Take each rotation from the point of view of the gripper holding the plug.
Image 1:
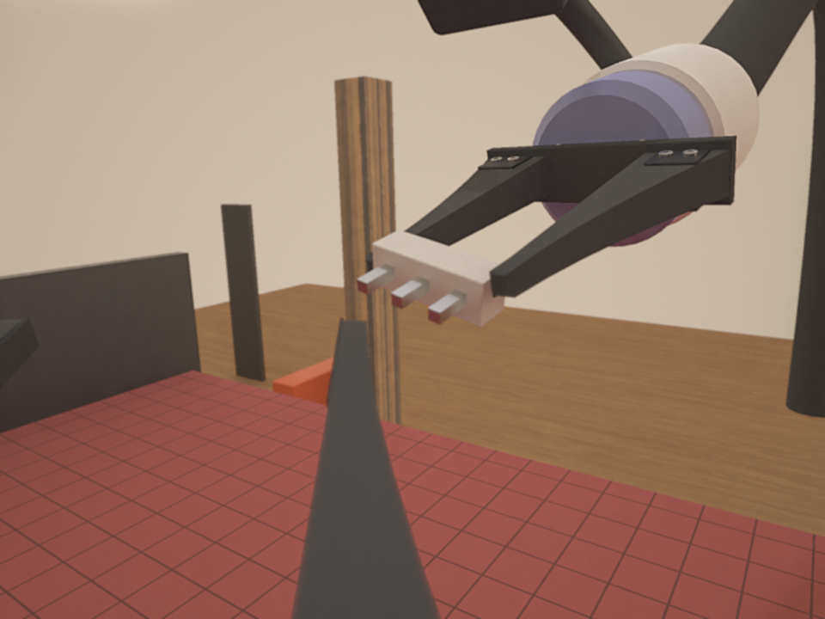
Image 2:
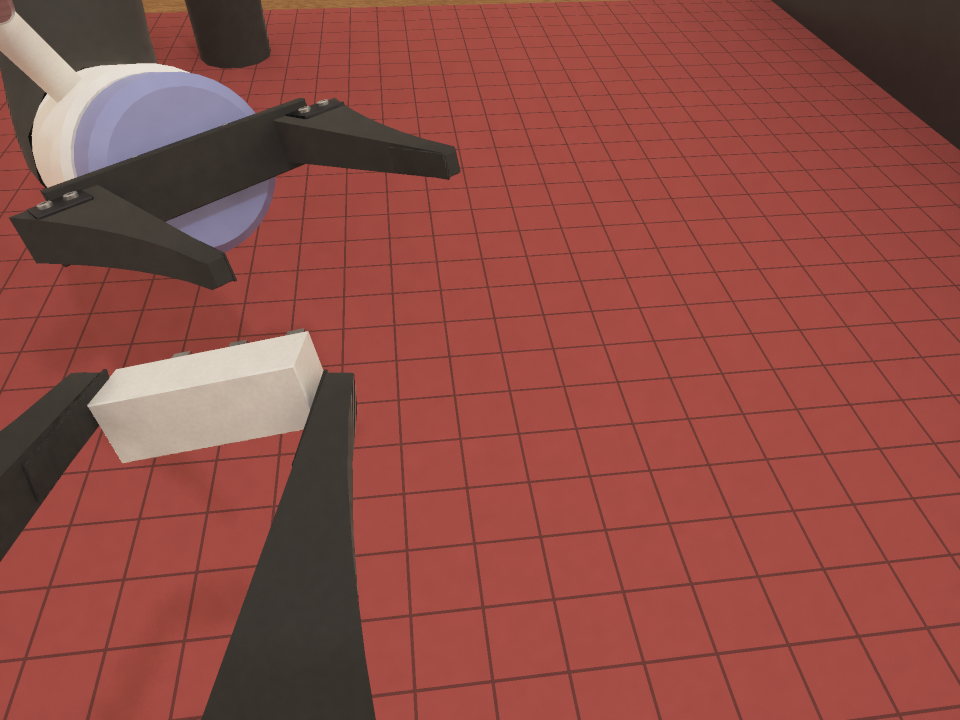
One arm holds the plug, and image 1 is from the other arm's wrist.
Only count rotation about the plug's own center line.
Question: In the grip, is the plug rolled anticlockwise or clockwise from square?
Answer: Anticlockwise
